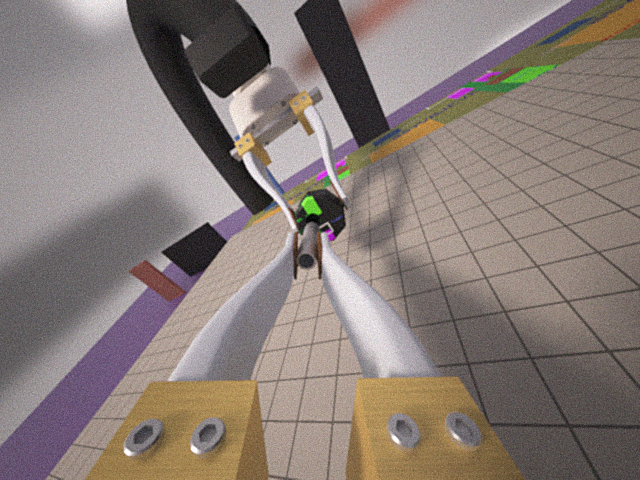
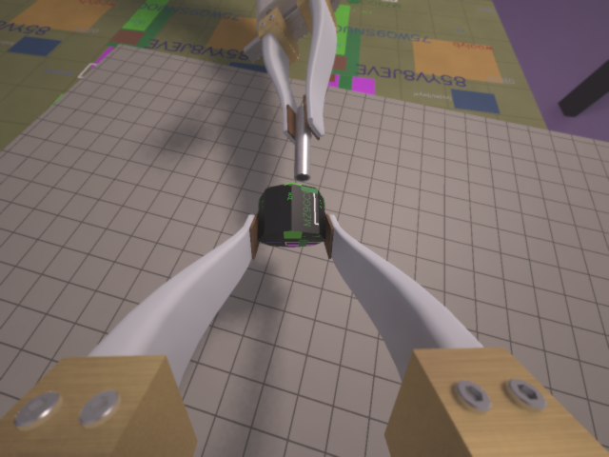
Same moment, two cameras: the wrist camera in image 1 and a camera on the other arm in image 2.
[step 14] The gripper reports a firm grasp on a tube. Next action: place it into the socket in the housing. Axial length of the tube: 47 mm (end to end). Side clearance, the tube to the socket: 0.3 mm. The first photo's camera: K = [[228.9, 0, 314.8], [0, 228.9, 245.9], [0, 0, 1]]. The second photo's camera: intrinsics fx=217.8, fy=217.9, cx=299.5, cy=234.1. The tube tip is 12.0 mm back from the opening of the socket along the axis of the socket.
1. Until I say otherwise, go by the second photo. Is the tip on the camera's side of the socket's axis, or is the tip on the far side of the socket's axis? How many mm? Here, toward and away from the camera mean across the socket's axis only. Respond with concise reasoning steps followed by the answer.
The second photo: tip at (302,177), socket at (299,194)
The first photo: tip at (312,229), socket at (312,220)
Let g be the gap along the axis, d the offset away from the second photo's camera, and s the offset to the right in the second photo
s ≈ 1.7 mm
In the second photo it looks 9.9 mm out along the axis: 0.9 g - 0.43 d = 9.9
In the first photo it looks 6.2 mm out along the axis: 0.29 g + 0.8 d + 0.53 s = 6.2
Solving: g = 12.1 mm, d = 2.2 mm
Final answer: 2.2 mm to the far side

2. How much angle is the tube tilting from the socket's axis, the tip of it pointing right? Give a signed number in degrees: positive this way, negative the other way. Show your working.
Tip at (302,177)
30 mm back along its center line: (303,133)
If it were straight, that would be at (301,134)
The difference has a component of 1.6 px right
At about 1.61 px/mm, that's 1.6 / 1.61 = 1.0 mm
Its tail end leans asin(1.0 / 30) = 2° that way, so its tip points left
Final answer: -2

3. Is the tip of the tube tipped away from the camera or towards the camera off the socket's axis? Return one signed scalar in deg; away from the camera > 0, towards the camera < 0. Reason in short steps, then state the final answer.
Tip at (302,177)
30 mm back along its center line: (303,133)
If it were straight, that would be at (301,134)
The difference has a component of 0.8 px towards the camera
At about 1.14 px/mm, that's 0.8 / 1.14 = 0.7 mm
Its tail end leans asin(0.7 / 30) = 1° that way, so its tip points away from the camera
Final answer: 1
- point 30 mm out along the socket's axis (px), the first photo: (312,235)
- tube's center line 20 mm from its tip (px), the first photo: (310,240)
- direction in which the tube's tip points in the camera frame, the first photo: [0.05, -0.39, 0.92]
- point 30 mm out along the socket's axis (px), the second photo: (298,148)
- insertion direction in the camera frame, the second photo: [0.01, 0.96, -0.26]
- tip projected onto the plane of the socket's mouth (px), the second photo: (302,196)
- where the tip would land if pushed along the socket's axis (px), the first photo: (312,224)
